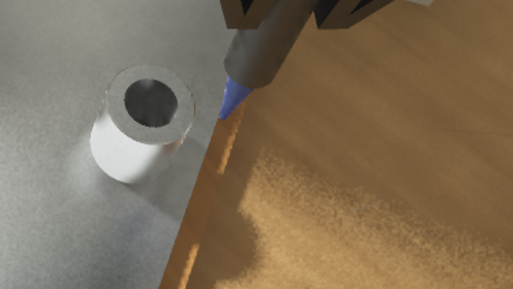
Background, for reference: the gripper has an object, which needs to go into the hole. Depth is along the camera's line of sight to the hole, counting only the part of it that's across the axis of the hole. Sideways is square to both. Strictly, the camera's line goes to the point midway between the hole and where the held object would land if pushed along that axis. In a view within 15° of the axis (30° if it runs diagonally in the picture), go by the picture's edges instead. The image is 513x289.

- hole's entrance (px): [151, 102]
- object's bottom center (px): [222, 117]
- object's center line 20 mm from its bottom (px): [251, 62]
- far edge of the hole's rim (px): [162, 82]
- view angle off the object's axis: 32 degrees
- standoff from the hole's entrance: 7 mm
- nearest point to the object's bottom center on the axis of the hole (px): [159, 85]
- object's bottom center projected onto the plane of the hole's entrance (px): [212, 134]

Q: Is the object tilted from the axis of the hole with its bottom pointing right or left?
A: right

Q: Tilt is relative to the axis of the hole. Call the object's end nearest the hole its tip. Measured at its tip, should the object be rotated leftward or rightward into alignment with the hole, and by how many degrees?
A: Leftward, 2°

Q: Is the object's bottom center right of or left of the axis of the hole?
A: right

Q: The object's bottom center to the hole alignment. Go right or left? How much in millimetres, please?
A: 13 mm left
